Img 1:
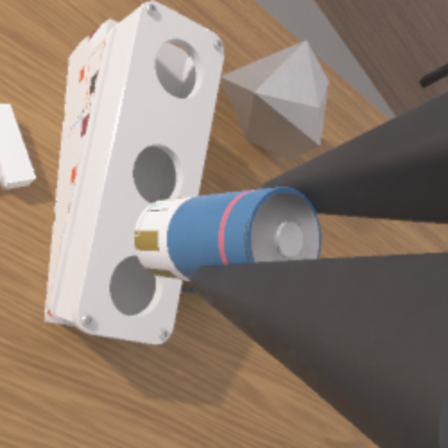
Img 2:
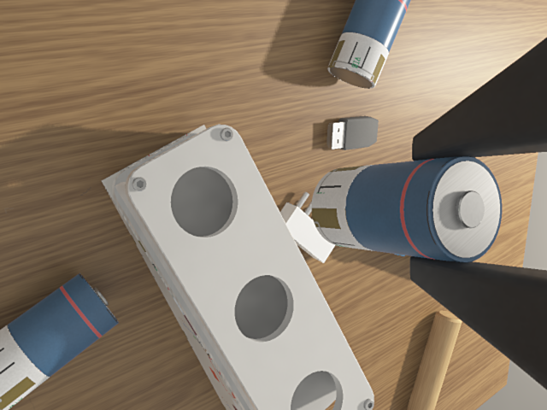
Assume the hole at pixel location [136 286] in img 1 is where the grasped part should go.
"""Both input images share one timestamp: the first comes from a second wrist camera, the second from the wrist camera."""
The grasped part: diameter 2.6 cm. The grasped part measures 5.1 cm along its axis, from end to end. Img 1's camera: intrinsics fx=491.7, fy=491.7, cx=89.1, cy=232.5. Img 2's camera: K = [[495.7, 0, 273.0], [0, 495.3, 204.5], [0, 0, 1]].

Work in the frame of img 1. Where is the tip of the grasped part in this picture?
[166, 238]
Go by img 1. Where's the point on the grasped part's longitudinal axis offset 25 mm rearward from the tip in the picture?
[217, 239]
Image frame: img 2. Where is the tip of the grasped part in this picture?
[343, 207]
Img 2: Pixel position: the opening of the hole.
[205, 201]
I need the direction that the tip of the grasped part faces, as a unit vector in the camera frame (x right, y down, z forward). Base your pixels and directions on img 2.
[-0.48, -0.01, 0.88]
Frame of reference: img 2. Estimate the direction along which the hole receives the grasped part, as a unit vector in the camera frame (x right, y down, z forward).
[-0.48, -0.01, 0.88]
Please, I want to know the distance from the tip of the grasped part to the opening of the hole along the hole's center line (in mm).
50
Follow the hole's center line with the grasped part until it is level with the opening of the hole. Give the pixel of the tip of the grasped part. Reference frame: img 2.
[271, 205]
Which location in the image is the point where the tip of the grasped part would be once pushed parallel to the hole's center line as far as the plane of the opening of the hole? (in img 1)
[96, 237]
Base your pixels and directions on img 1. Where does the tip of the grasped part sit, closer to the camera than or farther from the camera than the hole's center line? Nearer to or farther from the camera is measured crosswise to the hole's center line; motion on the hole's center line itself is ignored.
closer
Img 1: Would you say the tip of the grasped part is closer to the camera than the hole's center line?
yes
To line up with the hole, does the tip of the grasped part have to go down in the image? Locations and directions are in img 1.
yes
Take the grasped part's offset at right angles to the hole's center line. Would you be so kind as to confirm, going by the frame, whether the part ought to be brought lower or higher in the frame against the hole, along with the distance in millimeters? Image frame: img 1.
Lower, 19 mm
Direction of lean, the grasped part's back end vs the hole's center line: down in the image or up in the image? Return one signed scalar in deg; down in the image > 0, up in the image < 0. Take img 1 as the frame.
0
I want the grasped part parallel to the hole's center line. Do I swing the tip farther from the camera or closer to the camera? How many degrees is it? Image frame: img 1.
0 degrees
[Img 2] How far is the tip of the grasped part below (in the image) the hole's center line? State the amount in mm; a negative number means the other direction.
1
